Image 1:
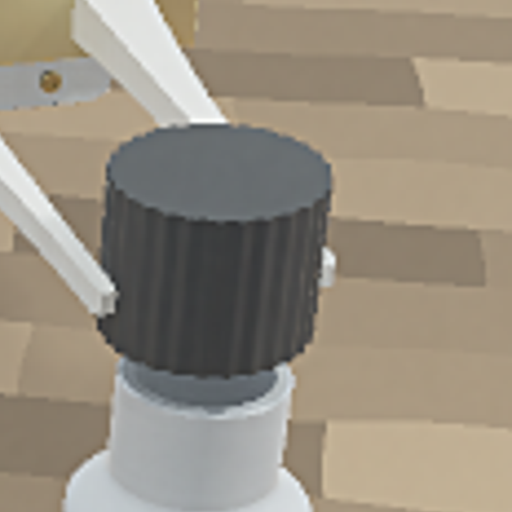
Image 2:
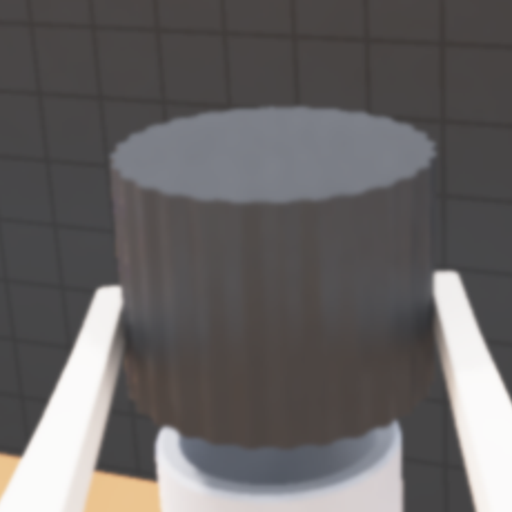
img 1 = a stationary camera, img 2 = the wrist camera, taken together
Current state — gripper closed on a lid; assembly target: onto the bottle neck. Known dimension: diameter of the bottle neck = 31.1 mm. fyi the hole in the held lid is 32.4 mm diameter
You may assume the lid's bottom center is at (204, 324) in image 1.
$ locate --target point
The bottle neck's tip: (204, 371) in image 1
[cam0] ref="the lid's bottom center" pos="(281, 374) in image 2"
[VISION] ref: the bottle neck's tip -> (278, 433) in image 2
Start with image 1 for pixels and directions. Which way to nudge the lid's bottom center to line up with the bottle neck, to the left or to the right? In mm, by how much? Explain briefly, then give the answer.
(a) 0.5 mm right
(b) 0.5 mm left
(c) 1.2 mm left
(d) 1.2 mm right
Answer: Bottom at (204, 324), bottle neck at (204, 371)
Gap along the axis ≈ 8.9 mm
Pushed straight on, it lands at (198, 369)
Its miss has a component of 6.6 px to the left
Scale that way ≈ 5.71 px/mm
Offset = 6.6 / 5.71 = 1.2 mm
Final answer: d
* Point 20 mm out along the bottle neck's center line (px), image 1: (217, 268)
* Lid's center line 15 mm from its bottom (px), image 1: (211, 246)
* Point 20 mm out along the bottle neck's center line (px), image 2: (269, 288)
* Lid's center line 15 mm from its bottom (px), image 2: (277, 262)
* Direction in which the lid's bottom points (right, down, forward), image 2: [0.02, 0.93, 0.36]
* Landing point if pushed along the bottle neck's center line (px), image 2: (284, 437)
